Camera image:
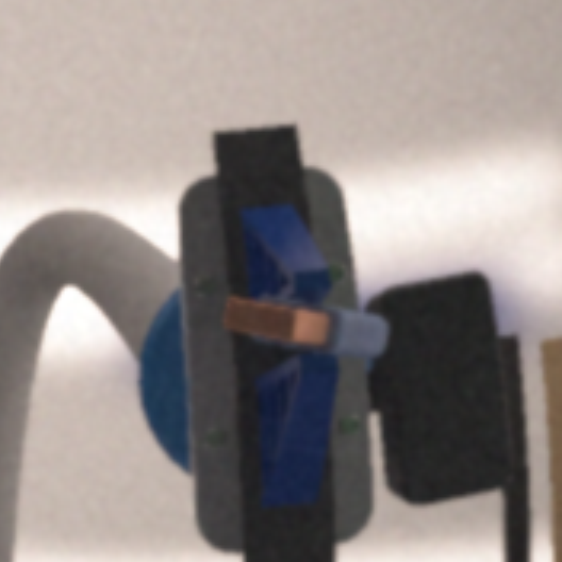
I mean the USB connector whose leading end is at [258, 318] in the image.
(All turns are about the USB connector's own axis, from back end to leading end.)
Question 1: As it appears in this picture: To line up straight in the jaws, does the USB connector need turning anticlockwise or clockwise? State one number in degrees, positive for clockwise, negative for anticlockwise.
-18
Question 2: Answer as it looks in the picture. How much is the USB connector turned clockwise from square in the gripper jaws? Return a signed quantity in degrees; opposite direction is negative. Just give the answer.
18
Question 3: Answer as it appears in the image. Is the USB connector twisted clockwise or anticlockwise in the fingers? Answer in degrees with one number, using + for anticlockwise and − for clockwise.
-18
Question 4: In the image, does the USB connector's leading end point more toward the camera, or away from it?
Toward
